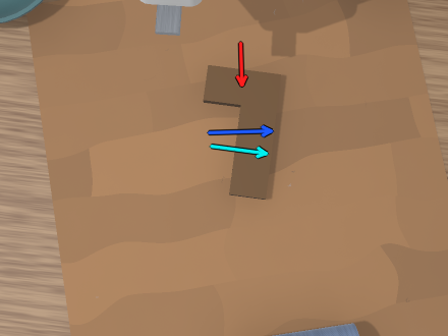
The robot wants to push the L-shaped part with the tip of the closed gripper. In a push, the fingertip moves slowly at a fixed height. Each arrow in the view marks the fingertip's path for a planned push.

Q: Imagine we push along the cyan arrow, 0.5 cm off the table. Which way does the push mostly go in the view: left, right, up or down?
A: right

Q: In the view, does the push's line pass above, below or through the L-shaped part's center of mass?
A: Below it

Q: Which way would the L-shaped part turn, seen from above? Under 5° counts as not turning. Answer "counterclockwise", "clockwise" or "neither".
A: counterclockwise
